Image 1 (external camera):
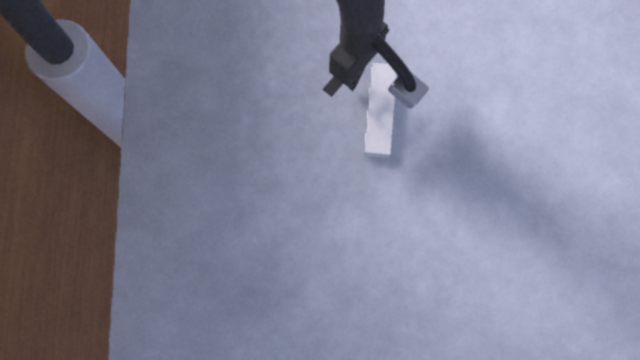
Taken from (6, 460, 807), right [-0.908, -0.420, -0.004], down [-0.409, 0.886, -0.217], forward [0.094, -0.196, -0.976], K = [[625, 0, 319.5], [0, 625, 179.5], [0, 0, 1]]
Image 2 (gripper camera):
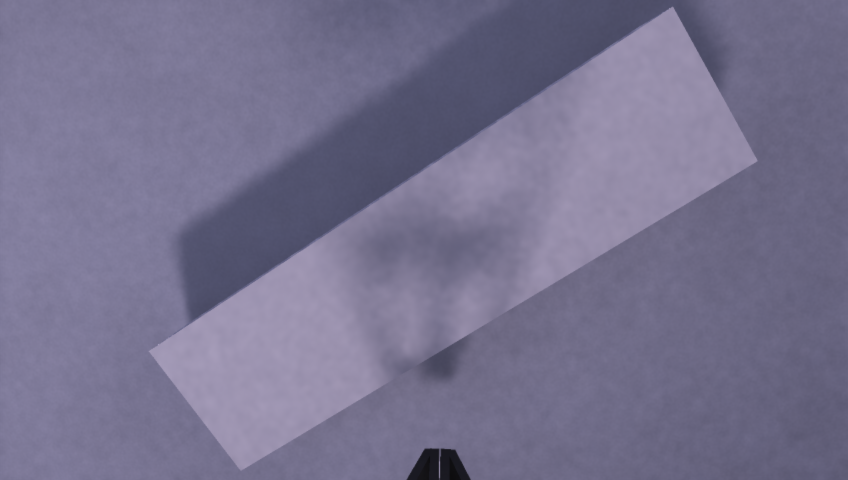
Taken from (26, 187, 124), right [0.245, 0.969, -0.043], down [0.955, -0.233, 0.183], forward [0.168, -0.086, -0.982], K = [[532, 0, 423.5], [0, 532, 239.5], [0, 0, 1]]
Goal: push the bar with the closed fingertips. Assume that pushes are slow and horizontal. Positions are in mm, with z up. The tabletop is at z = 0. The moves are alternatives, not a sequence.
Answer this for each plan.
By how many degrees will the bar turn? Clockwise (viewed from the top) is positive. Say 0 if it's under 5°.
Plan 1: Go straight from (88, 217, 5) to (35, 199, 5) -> -24
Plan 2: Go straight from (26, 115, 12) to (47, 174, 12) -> -10
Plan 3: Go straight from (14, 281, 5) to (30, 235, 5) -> 0
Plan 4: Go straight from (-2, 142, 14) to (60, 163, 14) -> -21
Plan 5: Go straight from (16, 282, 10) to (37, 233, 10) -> 0
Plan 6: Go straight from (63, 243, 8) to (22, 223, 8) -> -23
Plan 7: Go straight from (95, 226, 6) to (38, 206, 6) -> -19
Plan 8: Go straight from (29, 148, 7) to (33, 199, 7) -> 10
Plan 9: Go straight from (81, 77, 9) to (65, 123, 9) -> 0
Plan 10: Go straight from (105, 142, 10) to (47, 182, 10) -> 15
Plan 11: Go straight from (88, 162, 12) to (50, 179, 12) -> 13
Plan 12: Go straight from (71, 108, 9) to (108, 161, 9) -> -29
